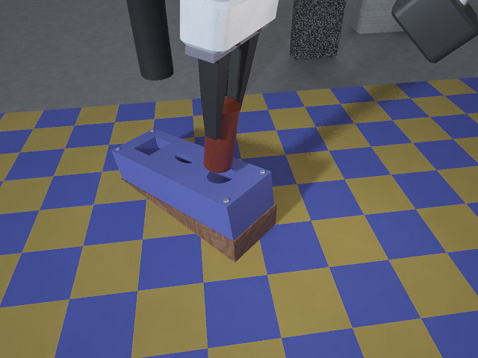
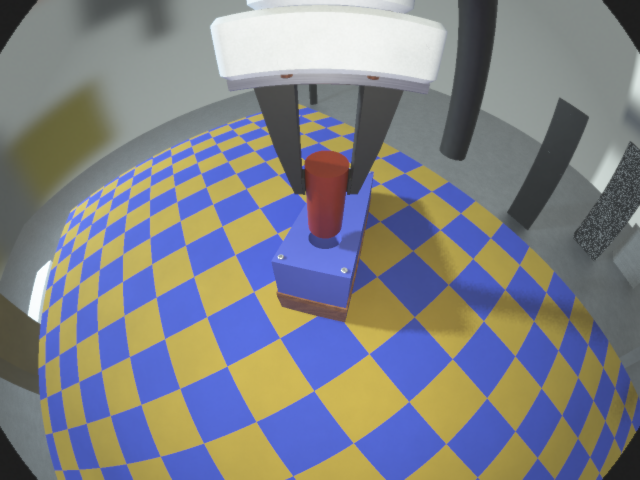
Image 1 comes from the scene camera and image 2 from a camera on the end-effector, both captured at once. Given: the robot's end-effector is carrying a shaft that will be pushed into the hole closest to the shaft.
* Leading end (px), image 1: (217, 163)
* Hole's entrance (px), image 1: (221, 174)
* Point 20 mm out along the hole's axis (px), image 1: (217, 156)
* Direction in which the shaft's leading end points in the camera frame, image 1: [-0.12, 0.74, 0.67]
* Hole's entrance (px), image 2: (325, 237)
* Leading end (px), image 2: (325, 224)
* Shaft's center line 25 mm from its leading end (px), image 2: (325, 202)
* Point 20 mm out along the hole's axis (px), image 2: (325, 217)
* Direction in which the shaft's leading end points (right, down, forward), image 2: [0.00, 0.54, 0.84]
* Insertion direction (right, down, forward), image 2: [0.00, 0.75, 0.66]
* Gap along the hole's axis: 12.2 mm
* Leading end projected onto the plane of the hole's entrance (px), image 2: (324, 236)
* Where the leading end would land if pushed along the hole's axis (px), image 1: (220, 174)

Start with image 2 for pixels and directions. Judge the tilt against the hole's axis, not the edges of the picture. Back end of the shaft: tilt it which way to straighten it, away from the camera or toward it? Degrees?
Away from the camera, 16°

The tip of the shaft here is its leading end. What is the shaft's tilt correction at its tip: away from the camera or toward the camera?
The tip needs 16° toward the camera.

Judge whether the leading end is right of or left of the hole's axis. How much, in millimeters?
0.1 mm left

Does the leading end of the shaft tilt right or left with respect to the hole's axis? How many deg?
1° left

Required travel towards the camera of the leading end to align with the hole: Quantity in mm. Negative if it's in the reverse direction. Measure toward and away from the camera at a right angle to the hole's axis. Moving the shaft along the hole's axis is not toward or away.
1.3
